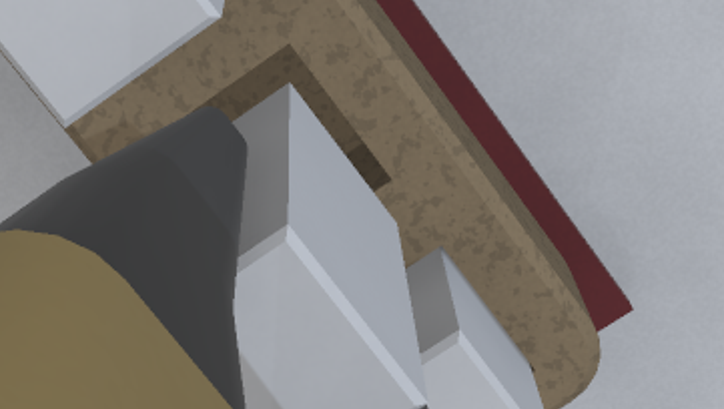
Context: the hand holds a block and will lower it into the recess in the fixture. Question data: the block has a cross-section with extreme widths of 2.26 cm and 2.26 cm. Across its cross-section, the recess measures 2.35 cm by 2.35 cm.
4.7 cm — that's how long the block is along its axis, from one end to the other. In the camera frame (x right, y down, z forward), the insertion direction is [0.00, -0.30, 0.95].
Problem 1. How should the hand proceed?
It's lined up and straight, so guide it straight in.
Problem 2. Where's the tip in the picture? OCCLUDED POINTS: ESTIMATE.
x=269, y=201
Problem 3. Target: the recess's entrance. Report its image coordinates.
x=269, y=161
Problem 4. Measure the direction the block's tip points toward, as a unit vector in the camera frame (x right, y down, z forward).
[0.00, -0.30, 0.95]
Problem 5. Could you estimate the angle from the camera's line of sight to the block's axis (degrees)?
21.4 degrees
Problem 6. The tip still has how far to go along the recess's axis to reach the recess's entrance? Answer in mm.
15 mm
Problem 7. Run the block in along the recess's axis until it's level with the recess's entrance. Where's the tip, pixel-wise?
x=271, y=160
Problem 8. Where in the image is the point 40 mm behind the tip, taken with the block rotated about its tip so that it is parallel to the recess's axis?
x=262, y=351
